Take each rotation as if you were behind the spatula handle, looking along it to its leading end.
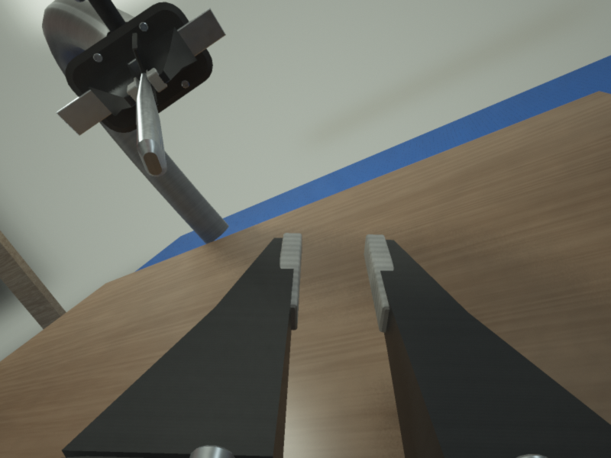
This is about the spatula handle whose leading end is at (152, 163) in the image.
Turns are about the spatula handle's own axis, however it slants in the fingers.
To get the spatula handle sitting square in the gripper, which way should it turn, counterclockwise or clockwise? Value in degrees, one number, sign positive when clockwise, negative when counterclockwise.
21
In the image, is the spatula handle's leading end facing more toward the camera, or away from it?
toward
